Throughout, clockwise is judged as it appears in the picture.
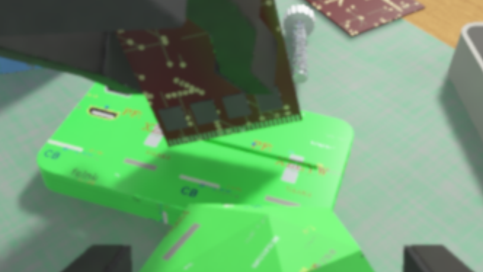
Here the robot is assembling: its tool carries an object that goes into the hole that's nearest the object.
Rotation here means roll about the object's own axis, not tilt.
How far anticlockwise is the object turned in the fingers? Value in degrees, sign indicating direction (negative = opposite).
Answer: 18.5
